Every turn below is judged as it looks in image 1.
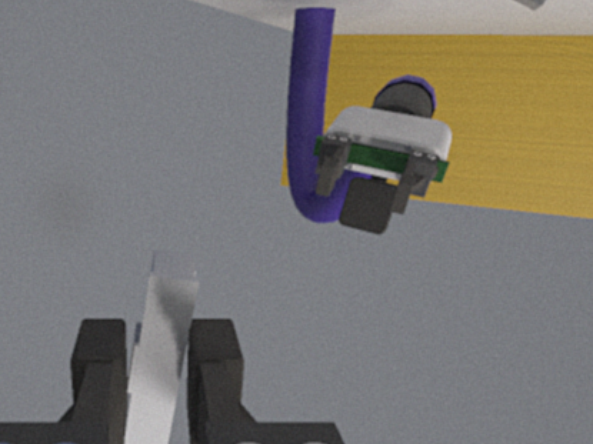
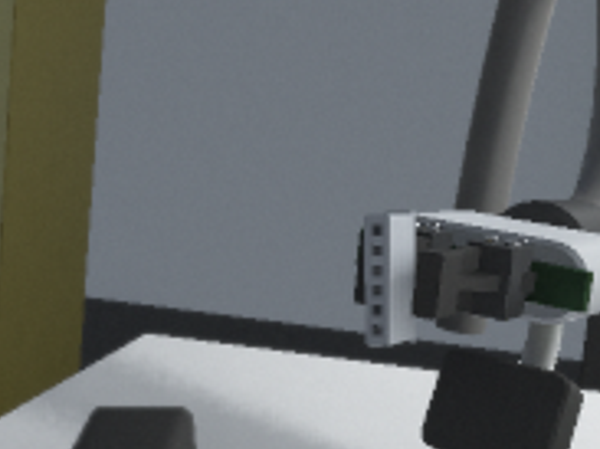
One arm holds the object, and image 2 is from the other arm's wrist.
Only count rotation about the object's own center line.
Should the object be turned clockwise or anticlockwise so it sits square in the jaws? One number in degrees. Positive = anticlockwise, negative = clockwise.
+8
